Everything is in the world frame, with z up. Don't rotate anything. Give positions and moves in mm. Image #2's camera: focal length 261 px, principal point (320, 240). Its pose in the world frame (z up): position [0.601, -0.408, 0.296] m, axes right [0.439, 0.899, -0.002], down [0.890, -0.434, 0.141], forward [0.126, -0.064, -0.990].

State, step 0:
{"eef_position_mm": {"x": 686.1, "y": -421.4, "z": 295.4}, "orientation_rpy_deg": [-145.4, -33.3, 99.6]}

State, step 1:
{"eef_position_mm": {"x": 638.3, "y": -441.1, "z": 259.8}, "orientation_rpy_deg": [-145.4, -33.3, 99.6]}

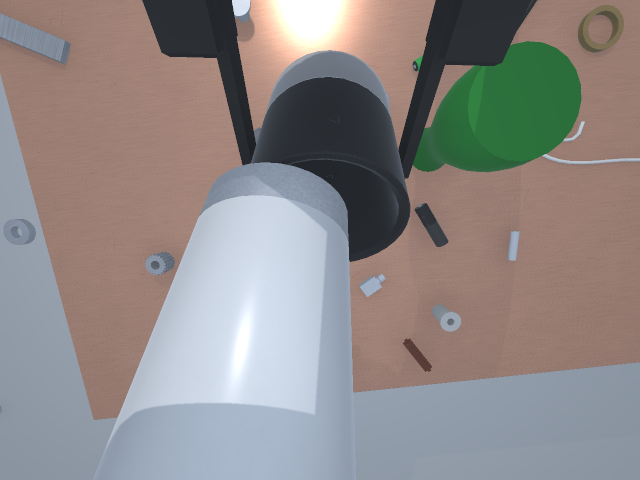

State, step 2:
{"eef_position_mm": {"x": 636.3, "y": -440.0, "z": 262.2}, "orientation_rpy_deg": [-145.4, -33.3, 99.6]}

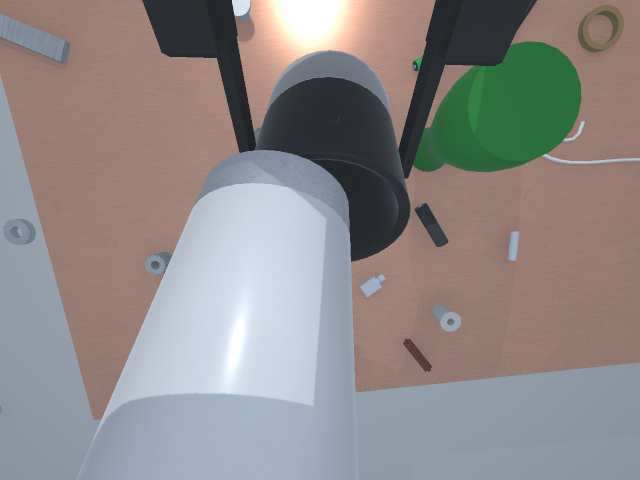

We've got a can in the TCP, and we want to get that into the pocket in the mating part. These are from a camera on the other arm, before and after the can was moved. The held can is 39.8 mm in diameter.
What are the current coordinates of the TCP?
{"x": 636.3, "y": -440.0, "z": 262.2}
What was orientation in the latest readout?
[-145.4, -33.3, 99.6]
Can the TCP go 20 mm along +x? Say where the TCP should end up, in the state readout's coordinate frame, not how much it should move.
{"x": 656.3, "y": -440.0, "z": 262.2}
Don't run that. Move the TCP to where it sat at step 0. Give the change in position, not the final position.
{"x": 49.8, "y": 18.6, "z": 33.2}
